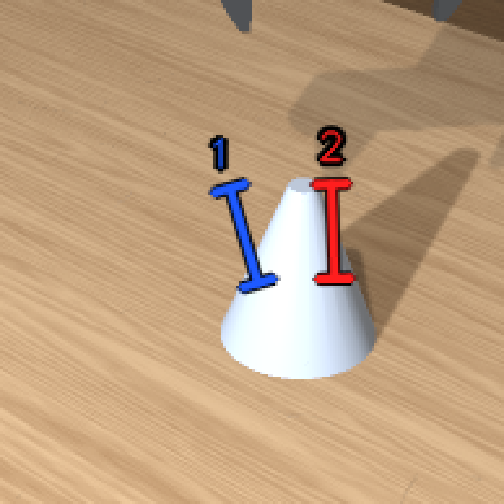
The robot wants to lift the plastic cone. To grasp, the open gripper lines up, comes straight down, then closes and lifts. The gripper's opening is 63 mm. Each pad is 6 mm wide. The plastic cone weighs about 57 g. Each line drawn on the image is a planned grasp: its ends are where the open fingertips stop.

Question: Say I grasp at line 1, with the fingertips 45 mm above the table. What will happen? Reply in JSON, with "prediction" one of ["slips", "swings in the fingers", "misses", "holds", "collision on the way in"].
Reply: {"prediction": "misses"}
